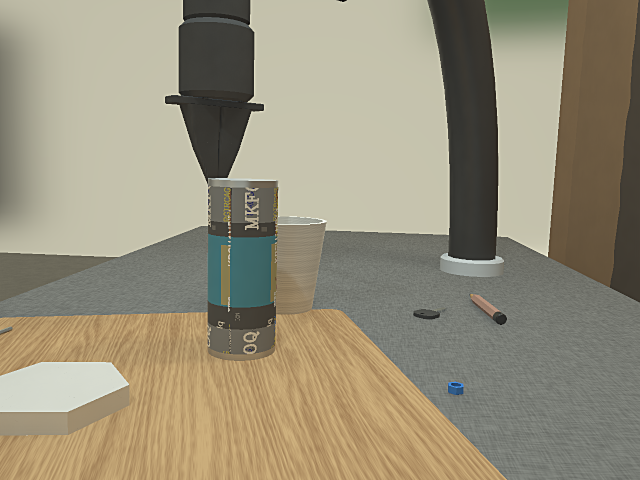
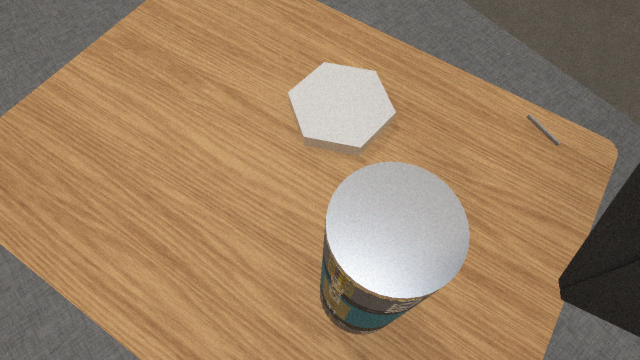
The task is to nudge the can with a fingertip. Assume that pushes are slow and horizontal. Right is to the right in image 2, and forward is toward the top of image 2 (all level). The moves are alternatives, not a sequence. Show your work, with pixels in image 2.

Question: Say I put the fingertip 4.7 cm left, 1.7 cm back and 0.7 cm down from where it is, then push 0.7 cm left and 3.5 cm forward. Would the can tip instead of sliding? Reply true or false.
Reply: Center of mass: (372, 268)
Path: (443, 340) to (415, 247)
The push is 11.3 cm up, and the edge of the base is 2.6 cm past the center of mass.
Tipping takes table friction over about 0.2, and most tables have more.
Answer: true

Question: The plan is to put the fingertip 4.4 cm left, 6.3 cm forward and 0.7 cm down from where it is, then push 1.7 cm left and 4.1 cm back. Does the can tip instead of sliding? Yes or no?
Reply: Center of mass: (372, 268)
Path: (427, 154) to (398, 239)
The push is 11.3 cm up, and the edge of the base is 2.6 cm past the center of mass.
Tipping takes table friction over about 0.2, and most tables have more.
Answer: Yes
